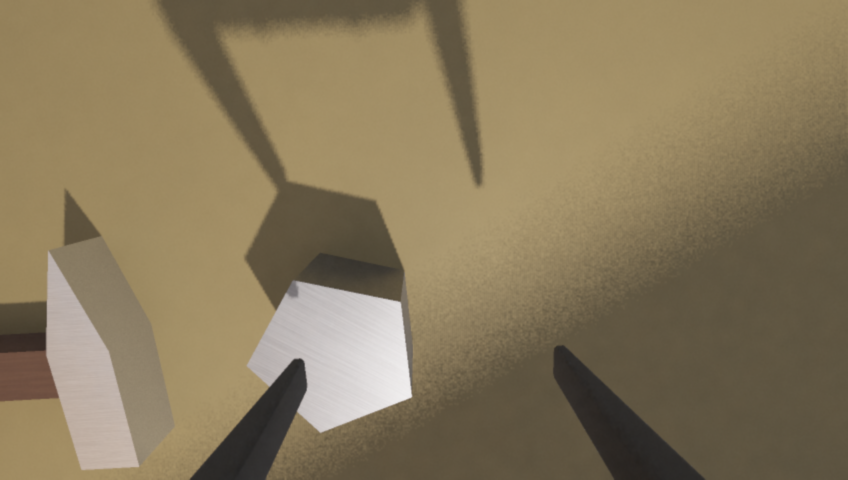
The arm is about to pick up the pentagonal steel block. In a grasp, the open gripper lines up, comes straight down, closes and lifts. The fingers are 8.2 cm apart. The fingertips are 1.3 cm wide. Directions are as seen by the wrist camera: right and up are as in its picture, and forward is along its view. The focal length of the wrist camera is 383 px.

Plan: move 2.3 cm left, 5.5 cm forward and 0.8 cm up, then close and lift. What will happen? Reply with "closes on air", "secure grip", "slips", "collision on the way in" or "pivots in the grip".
collision on the way in

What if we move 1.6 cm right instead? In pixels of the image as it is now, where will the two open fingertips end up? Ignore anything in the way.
[352, 373] and [600, 361]

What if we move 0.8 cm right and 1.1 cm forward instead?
[336, 362] and [563, 351]
